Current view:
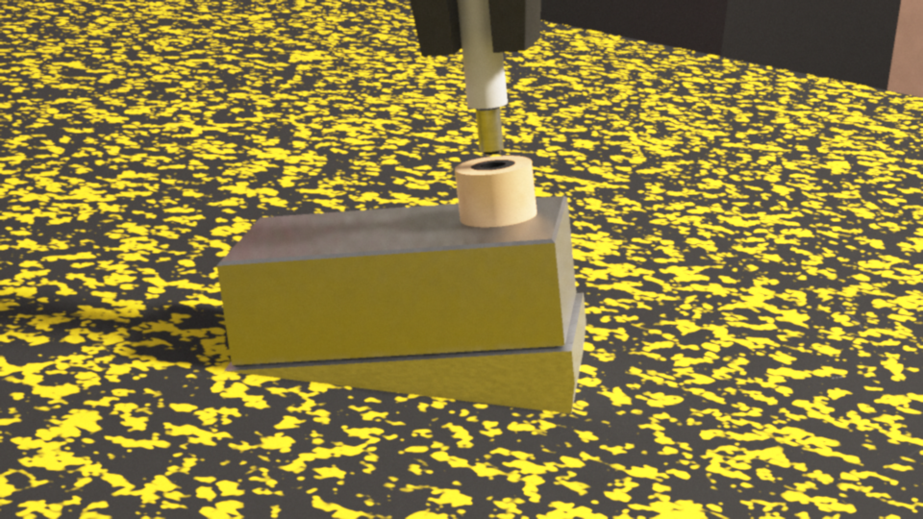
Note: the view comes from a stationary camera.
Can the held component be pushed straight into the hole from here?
Yes. It's lined up and straight, so slide it straight in.
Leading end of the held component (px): (491, 152)
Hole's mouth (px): (493, 165)
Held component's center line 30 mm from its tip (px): (479, 19)
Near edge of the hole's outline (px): (493, 168)
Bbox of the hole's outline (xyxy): [480, 161, 505, 168]
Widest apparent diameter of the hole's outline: 26 px
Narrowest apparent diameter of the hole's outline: 6 px
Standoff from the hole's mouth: 3 mm
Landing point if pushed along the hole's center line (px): (493, 165)
